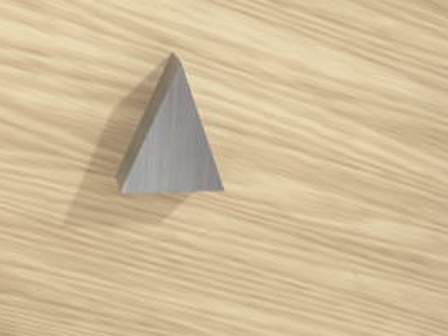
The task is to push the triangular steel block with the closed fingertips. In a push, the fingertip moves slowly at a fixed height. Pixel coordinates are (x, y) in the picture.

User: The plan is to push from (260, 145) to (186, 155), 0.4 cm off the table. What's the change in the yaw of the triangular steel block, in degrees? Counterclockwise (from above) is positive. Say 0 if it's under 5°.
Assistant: -25
